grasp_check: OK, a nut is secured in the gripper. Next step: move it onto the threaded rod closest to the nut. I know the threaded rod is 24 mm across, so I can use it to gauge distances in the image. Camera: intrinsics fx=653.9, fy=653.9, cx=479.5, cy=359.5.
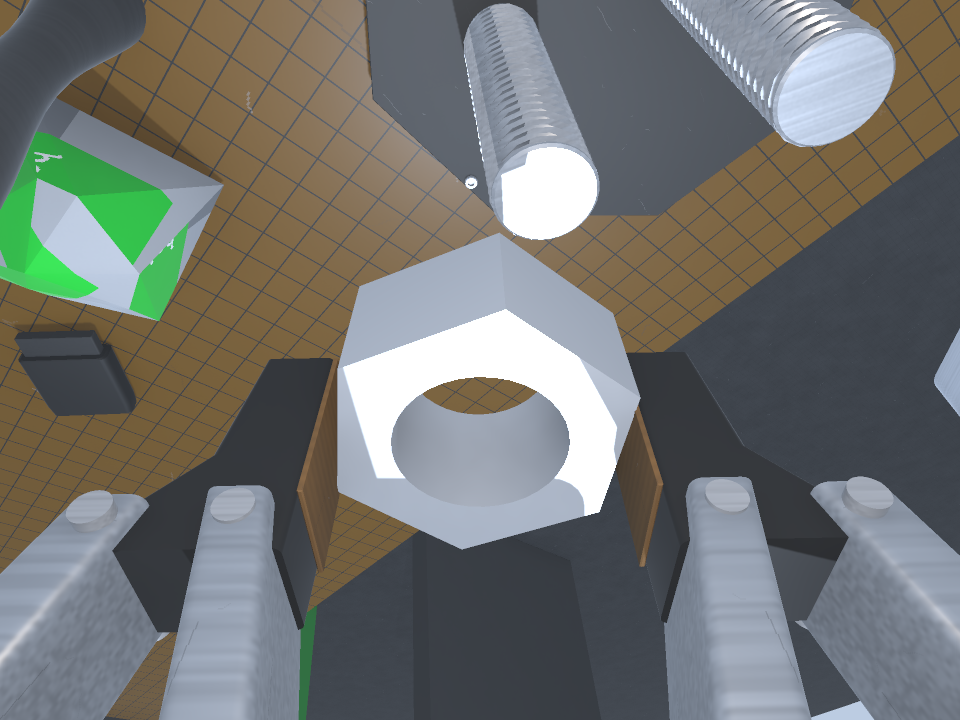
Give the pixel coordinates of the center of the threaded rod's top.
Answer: (545, 195)

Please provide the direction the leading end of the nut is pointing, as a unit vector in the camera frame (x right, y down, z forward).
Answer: [-0.01, -0.60, 0.80]

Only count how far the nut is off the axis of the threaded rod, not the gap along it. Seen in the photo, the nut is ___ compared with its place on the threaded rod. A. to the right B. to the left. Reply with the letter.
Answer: B

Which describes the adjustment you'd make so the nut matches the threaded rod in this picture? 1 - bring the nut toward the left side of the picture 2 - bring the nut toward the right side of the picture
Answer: 2

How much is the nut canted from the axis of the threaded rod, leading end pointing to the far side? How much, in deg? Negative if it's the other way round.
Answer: 9

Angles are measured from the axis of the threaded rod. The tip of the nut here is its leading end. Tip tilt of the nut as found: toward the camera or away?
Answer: As found, the tip is tilted 9° away from the camera.

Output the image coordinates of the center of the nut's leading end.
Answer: (478, 357)

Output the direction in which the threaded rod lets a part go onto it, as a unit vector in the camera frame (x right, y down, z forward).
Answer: [-0.08, -0.70, 0.71]

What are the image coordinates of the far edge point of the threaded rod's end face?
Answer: (552, 237)

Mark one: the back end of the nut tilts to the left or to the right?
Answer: left

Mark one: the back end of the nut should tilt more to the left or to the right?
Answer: right

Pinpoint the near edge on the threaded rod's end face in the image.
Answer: (538, 149)

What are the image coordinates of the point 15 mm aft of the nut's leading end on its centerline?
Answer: (480, 420)

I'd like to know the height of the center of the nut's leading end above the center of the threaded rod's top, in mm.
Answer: 46.0 mm

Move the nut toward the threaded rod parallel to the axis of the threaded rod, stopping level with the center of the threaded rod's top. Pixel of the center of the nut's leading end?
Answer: (461, 205)
